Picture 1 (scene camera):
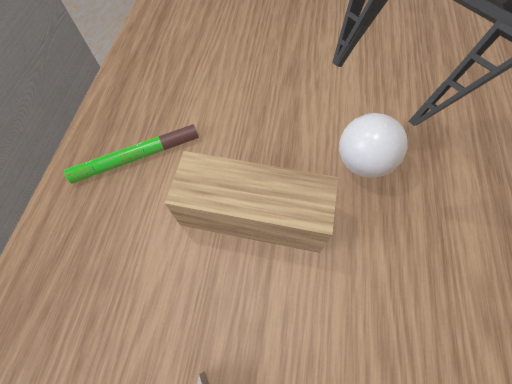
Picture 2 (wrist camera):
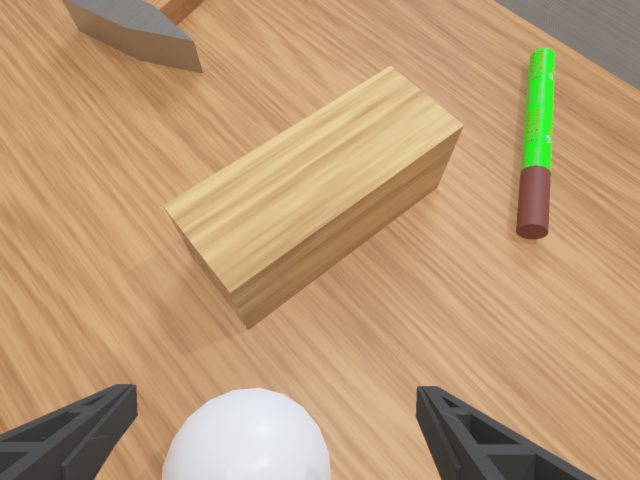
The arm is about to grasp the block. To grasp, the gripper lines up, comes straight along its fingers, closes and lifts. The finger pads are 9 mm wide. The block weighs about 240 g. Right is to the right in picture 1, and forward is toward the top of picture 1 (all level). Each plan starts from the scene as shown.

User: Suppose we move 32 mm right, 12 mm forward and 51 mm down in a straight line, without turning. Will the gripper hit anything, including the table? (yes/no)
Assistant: no

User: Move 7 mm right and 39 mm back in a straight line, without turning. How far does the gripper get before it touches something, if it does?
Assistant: All the way

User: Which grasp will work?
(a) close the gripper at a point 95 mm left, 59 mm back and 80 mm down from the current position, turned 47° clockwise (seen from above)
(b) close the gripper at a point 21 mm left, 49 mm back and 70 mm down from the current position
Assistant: (a)

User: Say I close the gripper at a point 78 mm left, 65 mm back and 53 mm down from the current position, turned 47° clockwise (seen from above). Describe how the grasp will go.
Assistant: It's held firmly, and lifts cleanly.

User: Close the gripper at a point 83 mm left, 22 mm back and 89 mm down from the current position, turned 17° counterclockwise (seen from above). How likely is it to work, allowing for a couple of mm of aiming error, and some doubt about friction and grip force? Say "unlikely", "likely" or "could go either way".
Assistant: unlikely

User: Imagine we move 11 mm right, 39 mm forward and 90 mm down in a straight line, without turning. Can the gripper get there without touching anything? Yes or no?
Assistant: No
